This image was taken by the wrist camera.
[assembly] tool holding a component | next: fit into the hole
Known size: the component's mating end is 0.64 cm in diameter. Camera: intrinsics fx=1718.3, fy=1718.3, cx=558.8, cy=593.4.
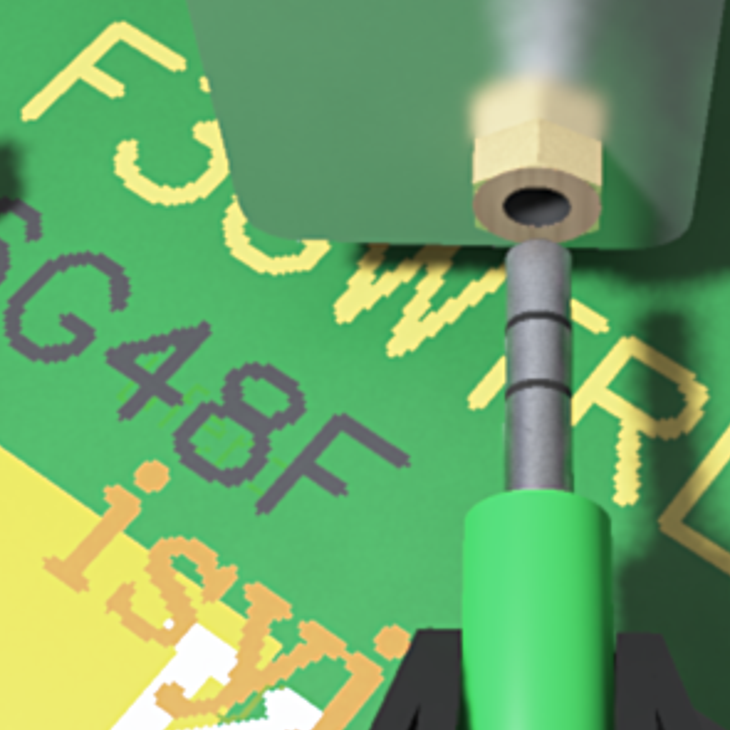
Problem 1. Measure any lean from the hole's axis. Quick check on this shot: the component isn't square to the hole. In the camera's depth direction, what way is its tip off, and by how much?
Away from the camera, 2°
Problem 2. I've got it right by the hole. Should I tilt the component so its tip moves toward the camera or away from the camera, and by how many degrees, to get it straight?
Tip toward the camera, 2°
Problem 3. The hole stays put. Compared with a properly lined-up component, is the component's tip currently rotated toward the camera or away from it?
The tip is rotated 2° away from the camera.
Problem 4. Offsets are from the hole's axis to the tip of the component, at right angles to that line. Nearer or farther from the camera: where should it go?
nearer
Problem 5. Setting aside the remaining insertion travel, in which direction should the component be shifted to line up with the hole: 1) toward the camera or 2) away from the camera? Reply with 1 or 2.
1
